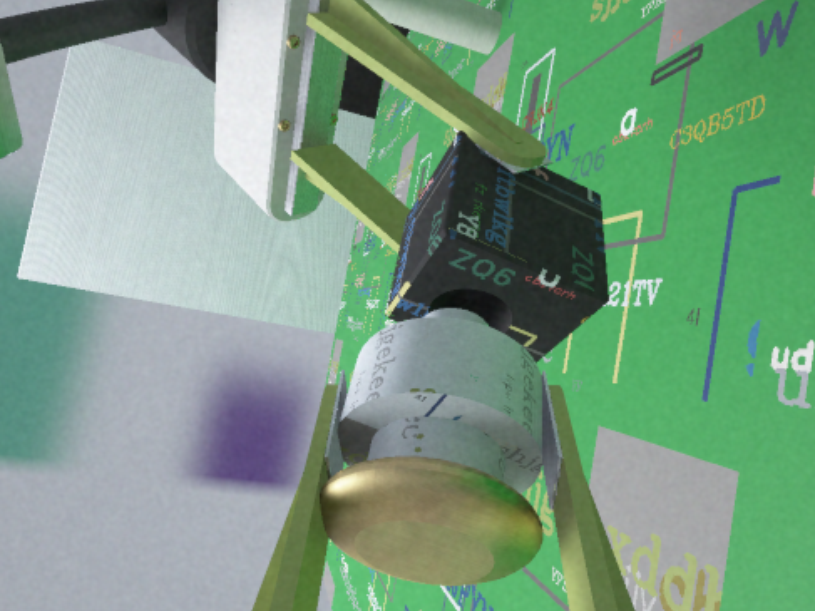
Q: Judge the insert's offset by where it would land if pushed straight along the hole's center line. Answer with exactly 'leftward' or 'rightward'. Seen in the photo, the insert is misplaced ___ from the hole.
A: leftward
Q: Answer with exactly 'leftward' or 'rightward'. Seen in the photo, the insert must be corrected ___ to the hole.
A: rightward
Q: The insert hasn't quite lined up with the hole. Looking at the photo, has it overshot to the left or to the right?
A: It has overshot to the left.
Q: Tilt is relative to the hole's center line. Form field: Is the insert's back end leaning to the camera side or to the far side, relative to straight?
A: The back end leans 6.0° to the camera side.
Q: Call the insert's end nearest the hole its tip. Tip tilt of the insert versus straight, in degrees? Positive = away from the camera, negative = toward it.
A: +6.0°
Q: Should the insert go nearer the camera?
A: No
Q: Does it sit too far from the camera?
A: No.
